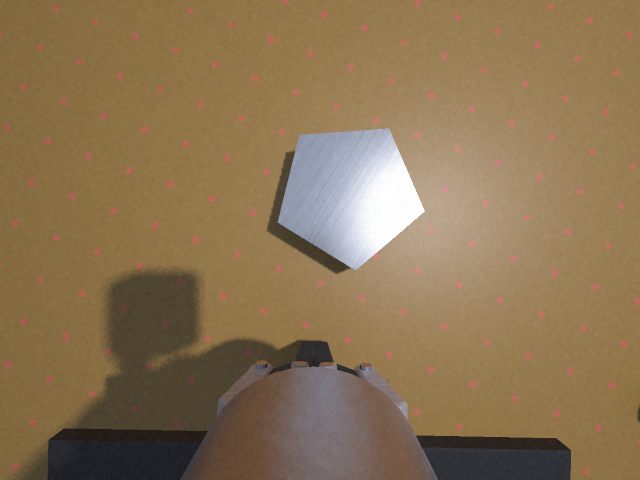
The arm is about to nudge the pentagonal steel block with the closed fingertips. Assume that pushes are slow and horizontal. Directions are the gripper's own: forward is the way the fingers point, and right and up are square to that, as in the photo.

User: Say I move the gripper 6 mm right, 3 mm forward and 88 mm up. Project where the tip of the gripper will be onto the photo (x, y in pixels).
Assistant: [329, 189]

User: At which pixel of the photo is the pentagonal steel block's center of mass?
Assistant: [347, 196]

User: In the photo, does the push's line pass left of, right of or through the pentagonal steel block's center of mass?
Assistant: Left of it

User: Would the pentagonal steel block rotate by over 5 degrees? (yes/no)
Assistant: yes
